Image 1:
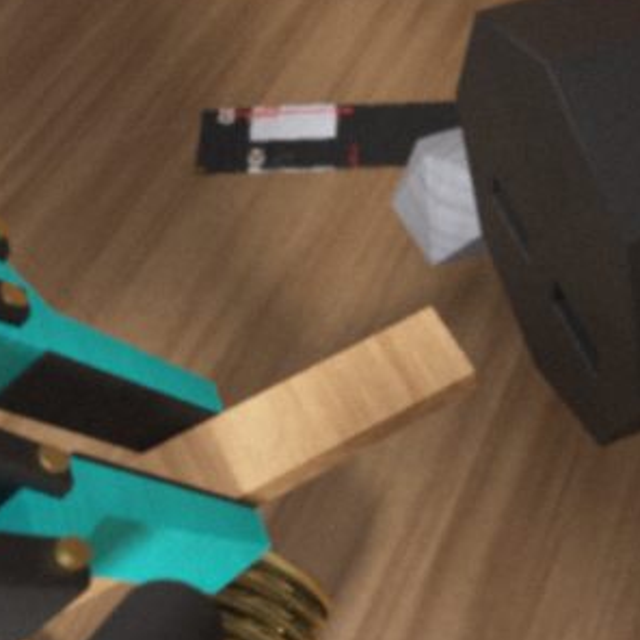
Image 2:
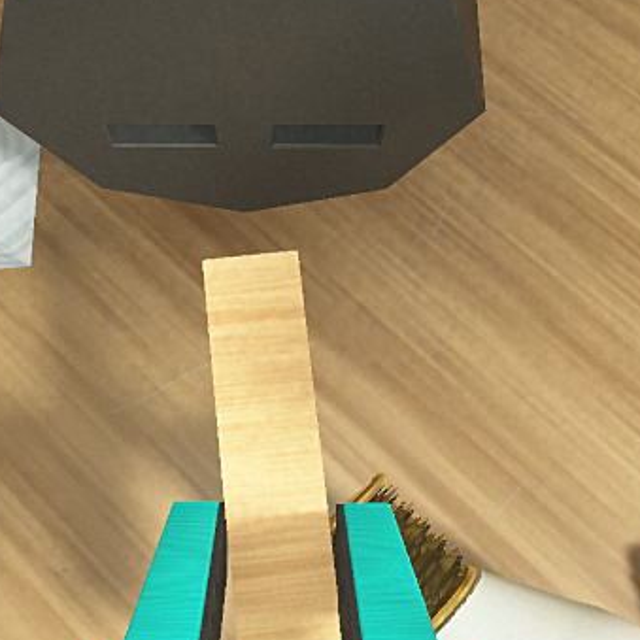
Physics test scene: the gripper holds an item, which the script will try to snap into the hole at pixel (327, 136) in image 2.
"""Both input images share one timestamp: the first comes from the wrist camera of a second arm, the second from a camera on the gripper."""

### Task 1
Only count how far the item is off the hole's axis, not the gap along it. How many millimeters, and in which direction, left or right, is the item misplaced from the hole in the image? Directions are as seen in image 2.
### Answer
13 mm, left
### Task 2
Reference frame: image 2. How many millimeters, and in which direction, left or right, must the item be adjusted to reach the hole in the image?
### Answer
13 mm, right
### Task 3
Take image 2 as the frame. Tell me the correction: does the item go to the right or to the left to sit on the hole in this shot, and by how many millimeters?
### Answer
To the right, 13 millimeters
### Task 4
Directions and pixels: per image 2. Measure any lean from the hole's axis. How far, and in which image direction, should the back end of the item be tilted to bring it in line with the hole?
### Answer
6° to the left
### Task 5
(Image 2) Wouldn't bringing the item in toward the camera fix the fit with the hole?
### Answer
Yes
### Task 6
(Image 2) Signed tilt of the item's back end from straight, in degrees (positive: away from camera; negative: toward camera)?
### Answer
+5°
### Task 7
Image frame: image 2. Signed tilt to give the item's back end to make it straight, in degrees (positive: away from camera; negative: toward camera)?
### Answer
-5°
